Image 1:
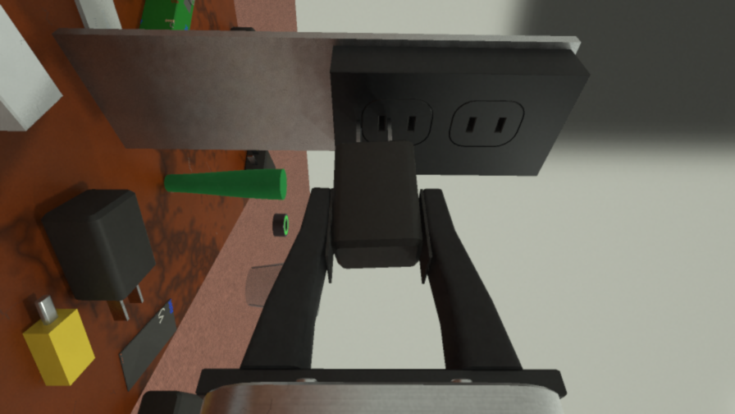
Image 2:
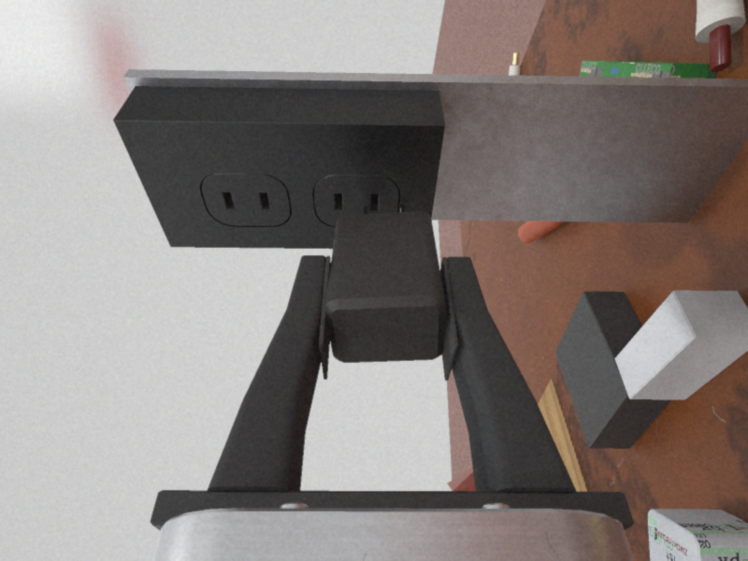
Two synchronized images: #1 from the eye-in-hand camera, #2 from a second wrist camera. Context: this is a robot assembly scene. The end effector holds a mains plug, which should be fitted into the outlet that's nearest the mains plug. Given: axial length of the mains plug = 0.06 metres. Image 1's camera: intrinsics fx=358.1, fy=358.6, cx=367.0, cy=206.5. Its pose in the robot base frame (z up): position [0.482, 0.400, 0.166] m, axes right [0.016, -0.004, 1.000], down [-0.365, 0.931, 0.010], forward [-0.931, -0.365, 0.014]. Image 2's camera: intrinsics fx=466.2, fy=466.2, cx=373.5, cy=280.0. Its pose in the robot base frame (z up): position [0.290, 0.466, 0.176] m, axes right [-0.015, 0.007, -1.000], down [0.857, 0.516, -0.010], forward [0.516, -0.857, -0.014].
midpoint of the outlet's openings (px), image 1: (396, 123)
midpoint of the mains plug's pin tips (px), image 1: (373, 123)
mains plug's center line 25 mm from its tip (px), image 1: (375, 172)
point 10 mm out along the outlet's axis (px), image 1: (397, 138)
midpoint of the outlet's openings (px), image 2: (356, 202)
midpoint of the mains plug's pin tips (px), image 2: (384, 212)
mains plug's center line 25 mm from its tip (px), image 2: (385, 253)
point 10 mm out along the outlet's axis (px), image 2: (355, 222)
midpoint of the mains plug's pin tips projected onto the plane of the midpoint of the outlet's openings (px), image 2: (384, 207)
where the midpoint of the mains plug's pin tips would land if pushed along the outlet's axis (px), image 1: (373, 119)
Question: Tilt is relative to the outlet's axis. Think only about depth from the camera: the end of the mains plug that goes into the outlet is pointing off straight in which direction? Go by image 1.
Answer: Toward the camera
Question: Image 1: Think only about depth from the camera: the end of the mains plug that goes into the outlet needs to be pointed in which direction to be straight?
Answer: Away from the camera
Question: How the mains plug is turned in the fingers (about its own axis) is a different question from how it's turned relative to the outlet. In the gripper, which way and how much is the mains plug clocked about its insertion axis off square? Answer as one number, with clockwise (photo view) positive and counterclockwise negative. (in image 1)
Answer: -4°
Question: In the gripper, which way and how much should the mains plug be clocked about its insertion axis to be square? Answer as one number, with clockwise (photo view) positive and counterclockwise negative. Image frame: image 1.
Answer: 4°
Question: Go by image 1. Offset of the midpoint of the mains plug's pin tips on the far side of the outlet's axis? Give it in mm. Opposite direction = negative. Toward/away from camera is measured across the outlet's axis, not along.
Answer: -3
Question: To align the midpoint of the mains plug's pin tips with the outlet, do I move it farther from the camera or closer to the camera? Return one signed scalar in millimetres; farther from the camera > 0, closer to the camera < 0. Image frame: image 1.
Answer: +3
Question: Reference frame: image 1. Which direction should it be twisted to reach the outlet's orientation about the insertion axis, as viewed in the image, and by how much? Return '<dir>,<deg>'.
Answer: clockwise,5
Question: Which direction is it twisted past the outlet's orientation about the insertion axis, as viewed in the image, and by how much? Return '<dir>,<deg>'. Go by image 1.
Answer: counterclockwise,5
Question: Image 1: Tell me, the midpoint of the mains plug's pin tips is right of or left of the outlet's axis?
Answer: left
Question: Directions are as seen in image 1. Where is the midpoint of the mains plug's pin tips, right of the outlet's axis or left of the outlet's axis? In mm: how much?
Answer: 10 mm left
